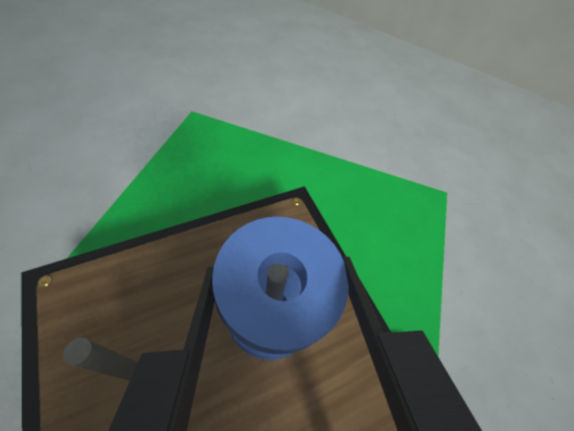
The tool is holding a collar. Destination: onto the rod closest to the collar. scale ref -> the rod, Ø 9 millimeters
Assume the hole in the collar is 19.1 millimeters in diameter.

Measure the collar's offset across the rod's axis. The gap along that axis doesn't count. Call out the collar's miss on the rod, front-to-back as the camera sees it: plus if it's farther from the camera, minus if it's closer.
-6.4 mm
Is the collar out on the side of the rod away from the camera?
No
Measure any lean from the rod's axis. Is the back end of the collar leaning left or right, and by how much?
Right, 4°
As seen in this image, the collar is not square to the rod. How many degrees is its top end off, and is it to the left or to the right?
4 degrees, to the right
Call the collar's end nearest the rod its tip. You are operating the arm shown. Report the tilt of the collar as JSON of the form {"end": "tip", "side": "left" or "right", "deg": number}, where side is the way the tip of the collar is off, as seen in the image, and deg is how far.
{"end": "tip", "side": "left", "deg": 4}
